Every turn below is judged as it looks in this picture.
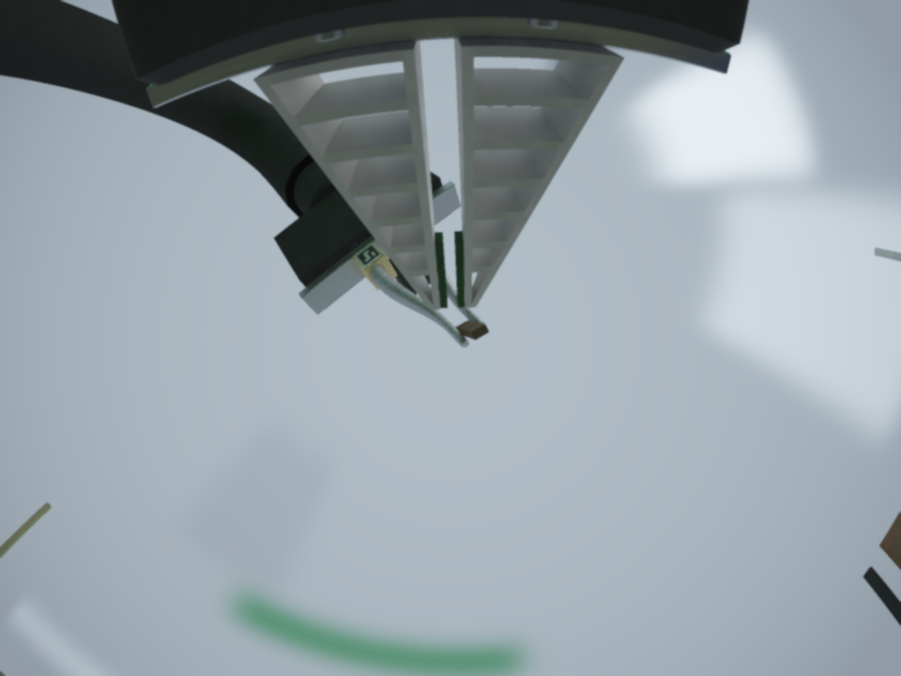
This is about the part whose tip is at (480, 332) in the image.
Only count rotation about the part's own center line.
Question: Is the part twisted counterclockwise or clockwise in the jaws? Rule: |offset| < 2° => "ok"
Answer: clockwise
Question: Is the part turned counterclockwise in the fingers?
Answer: no
